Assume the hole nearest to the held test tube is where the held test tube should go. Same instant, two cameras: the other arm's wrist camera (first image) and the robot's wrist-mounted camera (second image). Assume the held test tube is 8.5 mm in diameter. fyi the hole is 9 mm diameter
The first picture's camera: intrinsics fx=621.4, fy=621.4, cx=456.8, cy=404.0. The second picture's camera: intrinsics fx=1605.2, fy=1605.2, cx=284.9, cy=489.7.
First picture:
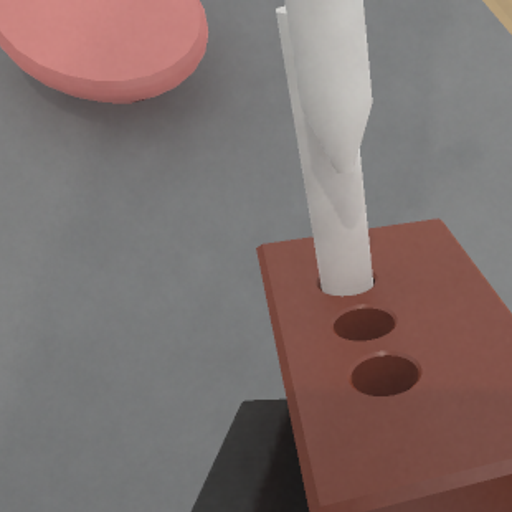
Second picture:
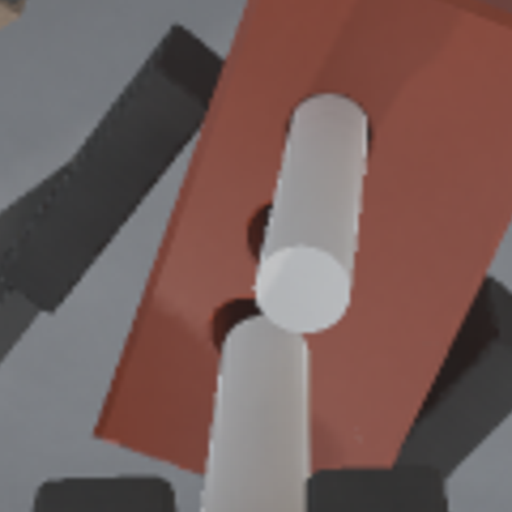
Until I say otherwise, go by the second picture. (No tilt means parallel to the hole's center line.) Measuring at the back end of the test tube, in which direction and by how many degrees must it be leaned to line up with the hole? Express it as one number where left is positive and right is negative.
+3°

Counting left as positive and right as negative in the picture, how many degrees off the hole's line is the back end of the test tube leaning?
-3°

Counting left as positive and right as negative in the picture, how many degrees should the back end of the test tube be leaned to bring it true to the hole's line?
3°

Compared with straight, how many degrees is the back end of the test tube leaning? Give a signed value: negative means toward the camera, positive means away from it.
-8°

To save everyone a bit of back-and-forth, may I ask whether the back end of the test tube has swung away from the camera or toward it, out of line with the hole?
Toward
